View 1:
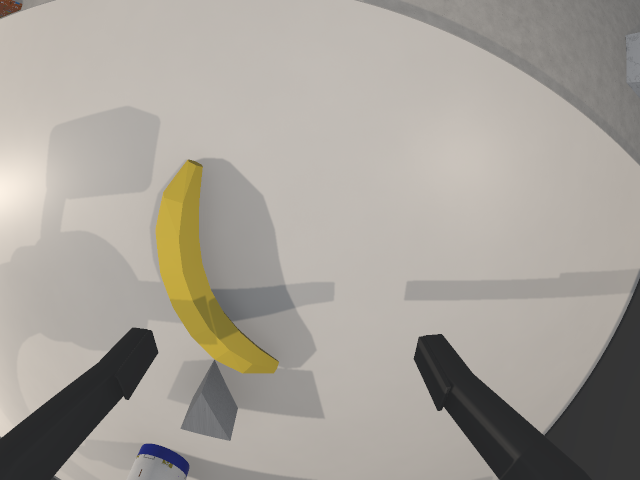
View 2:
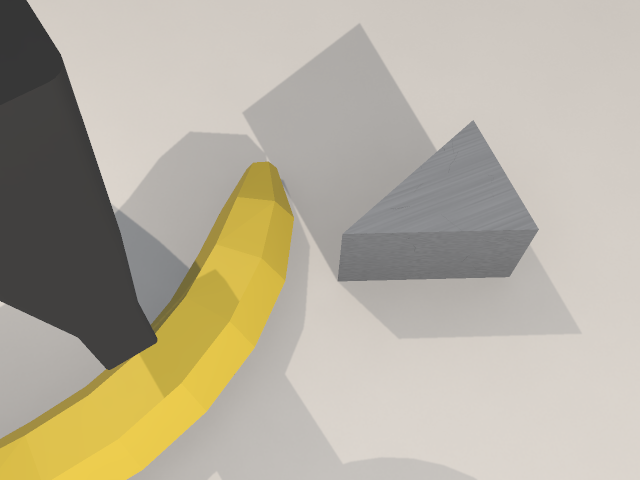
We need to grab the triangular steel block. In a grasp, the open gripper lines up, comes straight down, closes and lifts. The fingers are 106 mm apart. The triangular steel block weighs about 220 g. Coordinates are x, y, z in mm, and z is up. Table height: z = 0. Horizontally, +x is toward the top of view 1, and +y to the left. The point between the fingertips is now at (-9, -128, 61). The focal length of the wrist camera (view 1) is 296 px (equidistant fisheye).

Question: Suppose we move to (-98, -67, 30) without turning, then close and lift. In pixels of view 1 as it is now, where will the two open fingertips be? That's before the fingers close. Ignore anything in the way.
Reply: (136, 406) and (281, 426)

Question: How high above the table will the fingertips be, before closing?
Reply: 30 mm

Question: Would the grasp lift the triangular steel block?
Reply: Yes
